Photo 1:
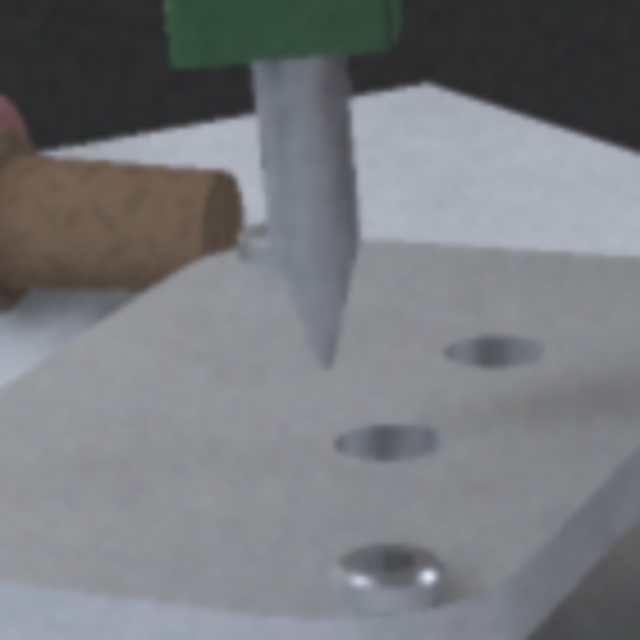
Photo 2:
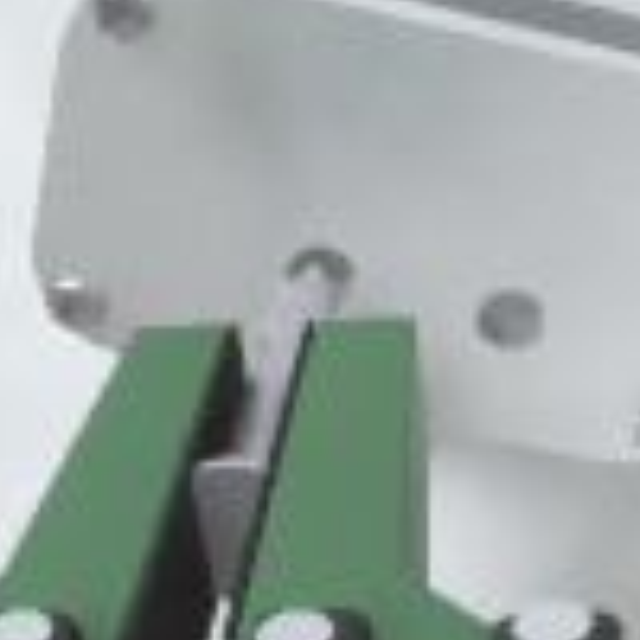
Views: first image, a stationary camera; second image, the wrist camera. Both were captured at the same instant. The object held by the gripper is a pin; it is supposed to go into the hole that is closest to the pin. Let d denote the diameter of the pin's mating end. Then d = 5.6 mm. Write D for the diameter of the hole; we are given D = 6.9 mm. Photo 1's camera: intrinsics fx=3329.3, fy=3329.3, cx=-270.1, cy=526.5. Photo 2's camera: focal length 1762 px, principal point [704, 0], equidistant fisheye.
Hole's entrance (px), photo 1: [390, 442]
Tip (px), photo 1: [325, 367]
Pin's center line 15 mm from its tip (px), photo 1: [305, 135]
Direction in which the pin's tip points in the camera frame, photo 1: [0.14, 0.93, 0.34]
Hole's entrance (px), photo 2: [320, 277]
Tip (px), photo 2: [316, 266]
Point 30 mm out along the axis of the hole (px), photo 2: [284, 454]
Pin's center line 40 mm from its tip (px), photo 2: [250, 503]
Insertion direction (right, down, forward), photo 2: [-0.09, -0.35, 0.93]
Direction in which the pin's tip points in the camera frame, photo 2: [-0.07, -0.31, 0.95]
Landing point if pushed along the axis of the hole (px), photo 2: [321, 242]
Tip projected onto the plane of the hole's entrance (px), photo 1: [327, 439]
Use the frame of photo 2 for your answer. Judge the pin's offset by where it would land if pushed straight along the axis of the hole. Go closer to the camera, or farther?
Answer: Farther.
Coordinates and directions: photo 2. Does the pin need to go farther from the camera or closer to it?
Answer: Farther from the camera, by 4 mm.
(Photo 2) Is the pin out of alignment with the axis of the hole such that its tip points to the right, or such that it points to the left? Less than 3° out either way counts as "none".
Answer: none
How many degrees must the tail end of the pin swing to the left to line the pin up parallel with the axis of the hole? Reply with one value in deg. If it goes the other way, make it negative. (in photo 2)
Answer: -2
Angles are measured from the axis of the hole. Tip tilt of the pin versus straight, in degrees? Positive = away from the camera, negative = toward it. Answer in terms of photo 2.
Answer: +3°
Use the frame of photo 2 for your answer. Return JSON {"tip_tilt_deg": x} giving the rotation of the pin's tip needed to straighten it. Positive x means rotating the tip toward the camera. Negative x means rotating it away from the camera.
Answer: {"tip_tilt_deg": 3}
